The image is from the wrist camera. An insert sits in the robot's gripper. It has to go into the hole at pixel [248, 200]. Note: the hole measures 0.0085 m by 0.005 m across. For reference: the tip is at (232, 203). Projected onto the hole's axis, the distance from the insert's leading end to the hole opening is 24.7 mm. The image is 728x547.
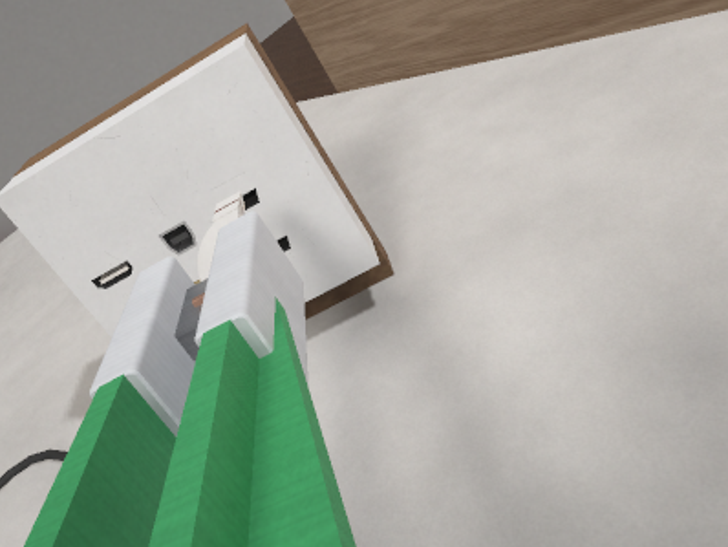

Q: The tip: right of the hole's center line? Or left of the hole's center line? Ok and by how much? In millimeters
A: left, 4.5 mm
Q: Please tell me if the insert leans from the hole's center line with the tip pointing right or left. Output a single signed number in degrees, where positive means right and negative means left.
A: 2
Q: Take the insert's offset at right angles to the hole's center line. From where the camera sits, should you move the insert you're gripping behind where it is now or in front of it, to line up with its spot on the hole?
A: Behind
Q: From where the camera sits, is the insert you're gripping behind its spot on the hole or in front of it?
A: In front
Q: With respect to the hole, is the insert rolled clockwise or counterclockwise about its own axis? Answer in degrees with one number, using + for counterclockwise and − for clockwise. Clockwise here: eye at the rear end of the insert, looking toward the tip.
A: 0
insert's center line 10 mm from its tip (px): (230, 218)
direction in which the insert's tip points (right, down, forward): [0.01, -0.38, 0.93]
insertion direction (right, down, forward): [-0.02, -0.39, 0.92]
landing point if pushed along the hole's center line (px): (236, 171)
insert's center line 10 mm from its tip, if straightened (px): (231, 219)
